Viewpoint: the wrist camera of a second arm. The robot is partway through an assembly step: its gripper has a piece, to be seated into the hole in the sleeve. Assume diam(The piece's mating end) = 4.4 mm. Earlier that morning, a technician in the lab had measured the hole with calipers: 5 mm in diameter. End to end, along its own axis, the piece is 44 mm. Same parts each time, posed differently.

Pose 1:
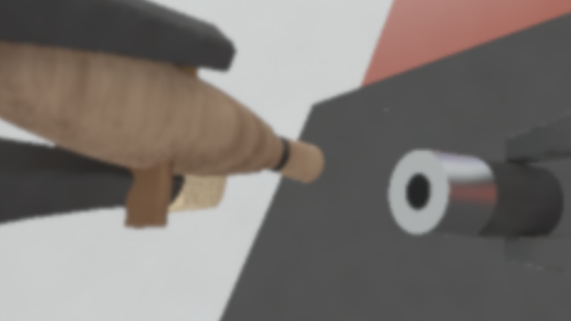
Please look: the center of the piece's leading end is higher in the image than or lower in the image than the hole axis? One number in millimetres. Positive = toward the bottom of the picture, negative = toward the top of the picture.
-1.9
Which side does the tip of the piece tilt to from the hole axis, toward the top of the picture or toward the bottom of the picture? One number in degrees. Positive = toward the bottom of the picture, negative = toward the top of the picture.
8
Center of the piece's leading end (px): [310, 164]
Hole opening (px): [418, 191]
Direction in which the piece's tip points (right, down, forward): [0.58, 0.13, 0.80]

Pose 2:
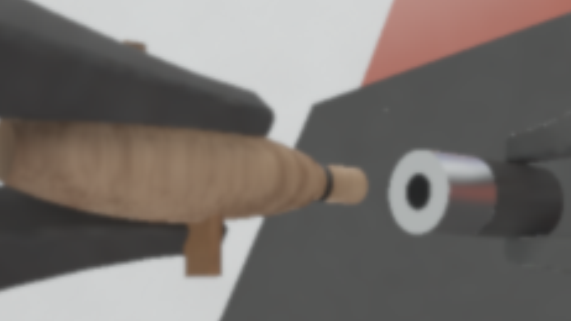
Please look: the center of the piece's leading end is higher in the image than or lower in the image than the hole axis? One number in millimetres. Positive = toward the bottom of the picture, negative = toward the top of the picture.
0.1
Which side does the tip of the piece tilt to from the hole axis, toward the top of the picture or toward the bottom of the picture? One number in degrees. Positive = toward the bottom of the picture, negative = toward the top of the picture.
0
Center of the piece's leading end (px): [355, 186]
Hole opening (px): [418, 191]
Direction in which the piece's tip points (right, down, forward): [0.66, 0.00, 0.75]
